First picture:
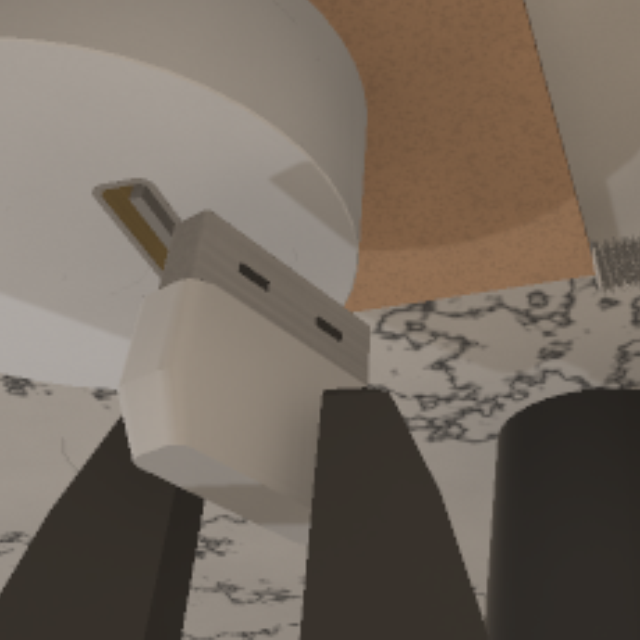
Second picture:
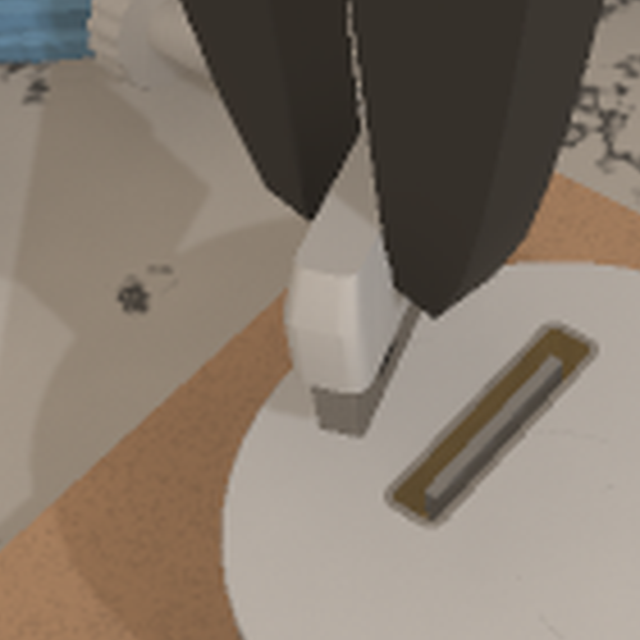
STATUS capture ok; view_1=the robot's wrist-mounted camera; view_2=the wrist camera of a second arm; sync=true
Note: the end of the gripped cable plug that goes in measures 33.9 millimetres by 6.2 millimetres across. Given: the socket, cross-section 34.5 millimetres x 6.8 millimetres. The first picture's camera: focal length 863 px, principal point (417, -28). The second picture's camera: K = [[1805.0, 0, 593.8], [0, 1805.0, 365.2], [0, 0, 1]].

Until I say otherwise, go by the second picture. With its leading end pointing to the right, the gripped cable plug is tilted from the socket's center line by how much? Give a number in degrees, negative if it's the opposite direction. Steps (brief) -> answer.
Leading end at (387, 334)
20 mm back along its center line: (373, 226)
If it were straight, that would be at (373, 226)
The difference has a component of 0.0 px to the right
At about 8.36 px/mm, that's 0.0 / 8.36 = 0.0 mm
Its rear end leans asin(0.0 / 20) = 0° that way
So: 0
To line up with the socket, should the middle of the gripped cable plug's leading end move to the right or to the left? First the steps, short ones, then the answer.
Leading end at (387, 334), socket at (495, 420)
Gap along the axis ≈ 6.3 mm
Pushed straight in, it lands at (391, 365)
Its miss has a component of 97.8 px to the left
Scale that way ≈ 7.72 px/mm
Offset = 97.8 / 7.72 = 12.7 mm
So: right
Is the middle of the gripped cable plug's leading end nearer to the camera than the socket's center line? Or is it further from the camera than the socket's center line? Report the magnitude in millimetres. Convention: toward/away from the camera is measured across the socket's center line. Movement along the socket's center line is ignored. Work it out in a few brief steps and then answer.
The second picture: leading end at (387, 334), socket at (495, 420)
The first picture: leading end at (279, 278), socket at (177, 259)
Let g be the gap along the axis, d the offset away from the second picture's camera, and s the offset to the right in the second picture
s ≈ -12.7 mm
In the second picture it looks 12.0 mm out along the axis: 0.61 g + 0.79 d + 0.04 s = 12.0
In the first picture it looks 13.7 mm across the axis (right is positive): 0.97 d - 0.24 s = 13.7
Solving: g = 6.3 mm, d = 11.0 mm
So: 11.0 mm further
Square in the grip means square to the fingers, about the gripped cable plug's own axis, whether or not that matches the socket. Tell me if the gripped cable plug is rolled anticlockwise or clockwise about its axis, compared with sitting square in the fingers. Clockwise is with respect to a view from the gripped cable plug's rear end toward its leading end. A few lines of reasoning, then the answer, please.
Across its leading end, its midline runs from (364, 329) to (410, 339)
Square in the fingers, that would run from (371, 321) to (403, 347)
So it's rolled about 28° anticlockwise
So: anticlockwise
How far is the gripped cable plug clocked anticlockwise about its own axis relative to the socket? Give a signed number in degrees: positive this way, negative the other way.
19
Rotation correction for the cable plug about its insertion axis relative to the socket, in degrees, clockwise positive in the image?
+19
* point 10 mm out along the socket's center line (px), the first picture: (161, 324)
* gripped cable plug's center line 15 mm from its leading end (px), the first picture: (263, 389)
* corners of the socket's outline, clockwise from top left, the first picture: (97, 191), (144, 182), (246, 318), (205, 324)
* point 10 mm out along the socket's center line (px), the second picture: (492, 371)
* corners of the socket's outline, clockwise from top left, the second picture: (552, 325), (594, 348), (432, 523), (389, 497)
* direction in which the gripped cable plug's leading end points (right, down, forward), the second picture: [0.00, 0.63, 0.77]
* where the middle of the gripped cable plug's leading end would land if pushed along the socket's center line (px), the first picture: (284, 238)
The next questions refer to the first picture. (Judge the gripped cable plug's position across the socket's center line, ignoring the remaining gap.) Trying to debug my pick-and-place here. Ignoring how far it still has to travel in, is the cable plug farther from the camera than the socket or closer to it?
Closer
